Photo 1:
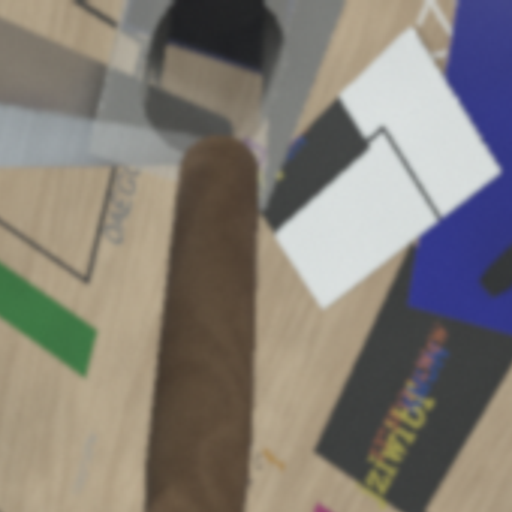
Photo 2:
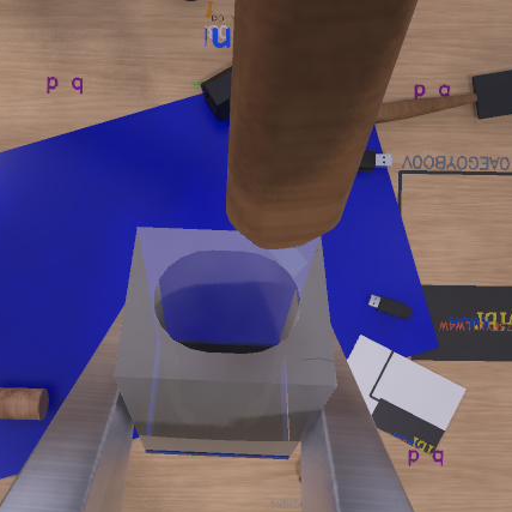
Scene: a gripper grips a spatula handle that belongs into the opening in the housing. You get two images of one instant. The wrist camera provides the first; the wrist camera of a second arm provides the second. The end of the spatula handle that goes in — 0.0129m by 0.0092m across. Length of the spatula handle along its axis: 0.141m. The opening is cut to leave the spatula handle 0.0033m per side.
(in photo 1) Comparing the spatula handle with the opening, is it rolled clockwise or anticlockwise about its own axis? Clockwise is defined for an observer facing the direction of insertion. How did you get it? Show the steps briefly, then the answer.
Across its leading end, its midline runs from (194, 171) to (241, 177)
Matched to the opening, that would run from (195, 167) to (240, 181)
So it's rolled about 10° anticlockwise
Final answer: Anticlockwise

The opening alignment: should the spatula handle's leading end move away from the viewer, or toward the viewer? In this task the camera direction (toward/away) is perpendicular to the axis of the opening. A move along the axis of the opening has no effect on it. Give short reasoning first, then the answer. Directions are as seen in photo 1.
Photo 1: leading end at (217, 174), opening at (212, 75)
Photo 2: leading end at (279, 229), opening at (227, 298)
Let g be the gap along the axis, d the offset away from photo 1's camera, and s the offset to the right in photo 1
s ≈ 1.7 mm
In photo 1 it looks 10.0 mm out along the axis: 0.4 g + 0.92 d - 0.01 s = 10.0
In photo 2 it looks 5.4 mm across the axis (right is positive): 0.96 d - 0.28 s = 5.4
Solving: g = 11.0 mm, d = 6.1 mm
Final answer: Toward

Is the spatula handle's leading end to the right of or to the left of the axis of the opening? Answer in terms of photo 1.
Right

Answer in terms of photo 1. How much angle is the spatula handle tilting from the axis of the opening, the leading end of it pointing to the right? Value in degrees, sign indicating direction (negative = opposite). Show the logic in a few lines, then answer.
Leading end at (217, 174)
50 mm back along its center line: (198, 449)
If it were straight, that would be at (193, 453)
The difference has a component of 4.2 px to the right
At about 11.15 px/mm, that's 4.2 / 11.15 = 0.4 mm
Its back end leans asin(0.4 / 50) = 0° that way
Final answer: 0
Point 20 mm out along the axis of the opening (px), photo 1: (203, 159)
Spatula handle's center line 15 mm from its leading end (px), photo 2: (300, 123)
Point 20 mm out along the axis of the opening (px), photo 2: (236, 193)
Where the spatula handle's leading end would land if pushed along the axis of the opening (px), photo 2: (268, 280)
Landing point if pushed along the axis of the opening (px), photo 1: (221, 129)

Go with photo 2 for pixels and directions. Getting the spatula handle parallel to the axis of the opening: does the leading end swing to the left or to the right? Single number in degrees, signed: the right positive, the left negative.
-1
